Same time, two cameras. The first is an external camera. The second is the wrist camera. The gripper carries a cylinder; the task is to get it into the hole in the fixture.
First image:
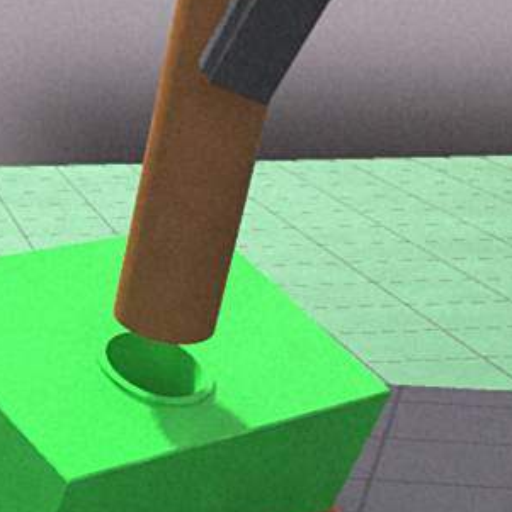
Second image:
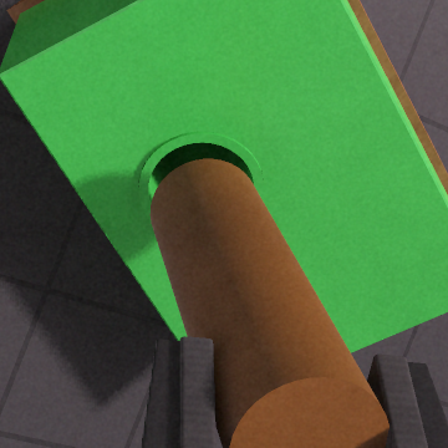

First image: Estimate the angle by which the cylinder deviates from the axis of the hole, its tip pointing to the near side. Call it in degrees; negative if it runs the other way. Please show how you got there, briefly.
If it were straight, the cylinder would be seen about 58° from end-on
It's seen about 64° from end-on
Its back end leans 64 - 58 = 6° to the far side, so its tip points to the near side
So: 6

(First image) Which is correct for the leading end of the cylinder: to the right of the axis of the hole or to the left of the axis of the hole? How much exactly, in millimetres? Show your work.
Tip at [164, 319], hole at [155, 364]
Gap along the axis ≈ 12.1 mm
Pushed straight in, it lands at [146, 361]
Its miss has a component of 8.7 px left
Scale that way ≈ 4.45 px/mm
Offset = 8.7 / 4.45 = 2.0 mm
So: left, 2.0 mm

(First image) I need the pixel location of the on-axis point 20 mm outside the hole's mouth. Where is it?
[184, 293]

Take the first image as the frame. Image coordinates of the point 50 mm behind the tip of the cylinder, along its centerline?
[211, 108]

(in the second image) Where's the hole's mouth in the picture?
[201, 189]

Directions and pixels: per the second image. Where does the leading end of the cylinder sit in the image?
[204, 209]

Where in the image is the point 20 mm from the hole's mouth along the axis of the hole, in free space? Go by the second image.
[203, 237]

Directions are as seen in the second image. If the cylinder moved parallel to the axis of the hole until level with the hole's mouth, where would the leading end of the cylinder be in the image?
[202, 181]
